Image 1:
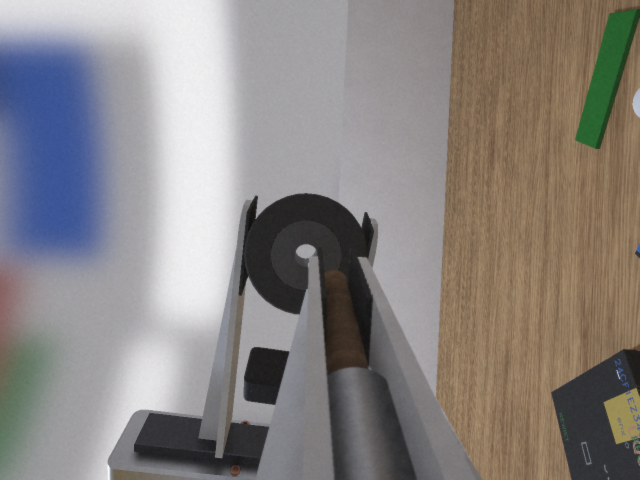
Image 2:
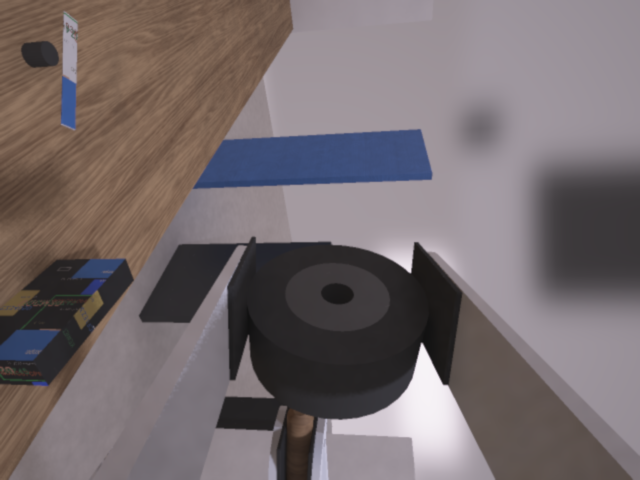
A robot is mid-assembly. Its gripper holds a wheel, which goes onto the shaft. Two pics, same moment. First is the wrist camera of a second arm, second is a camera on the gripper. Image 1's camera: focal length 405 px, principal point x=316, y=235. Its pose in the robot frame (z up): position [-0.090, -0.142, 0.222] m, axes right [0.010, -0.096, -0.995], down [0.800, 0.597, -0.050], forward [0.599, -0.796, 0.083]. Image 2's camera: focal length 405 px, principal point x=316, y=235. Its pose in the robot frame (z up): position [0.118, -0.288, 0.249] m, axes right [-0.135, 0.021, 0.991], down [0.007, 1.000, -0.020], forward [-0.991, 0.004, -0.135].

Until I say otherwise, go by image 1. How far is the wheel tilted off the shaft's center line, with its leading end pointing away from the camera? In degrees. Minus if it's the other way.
-9
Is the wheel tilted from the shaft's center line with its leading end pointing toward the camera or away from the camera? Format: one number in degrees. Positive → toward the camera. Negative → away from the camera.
9
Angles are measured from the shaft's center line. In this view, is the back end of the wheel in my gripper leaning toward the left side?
Yes
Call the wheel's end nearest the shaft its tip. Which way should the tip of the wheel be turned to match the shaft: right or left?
Left
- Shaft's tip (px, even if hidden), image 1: x=333, y=280
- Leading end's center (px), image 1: x=306, y=255
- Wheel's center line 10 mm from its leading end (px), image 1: x=305, y=251
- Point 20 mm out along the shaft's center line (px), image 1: x=330, y=259
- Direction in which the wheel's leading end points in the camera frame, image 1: [0.04, 0.11, -0.99]
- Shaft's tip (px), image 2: x=300, y=410
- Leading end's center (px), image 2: x=332, y=347
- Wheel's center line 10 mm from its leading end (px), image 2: x=335, y=320
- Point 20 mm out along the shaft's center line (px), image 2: x=302, y=357
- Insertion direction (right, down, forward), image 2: [-0.04, 0.92, 0.39]
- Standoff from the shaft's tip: 25 mm
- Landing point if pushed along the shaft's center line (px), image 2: x=328, y=414
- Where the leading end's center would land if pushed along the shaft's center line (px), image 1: x=305, y=280
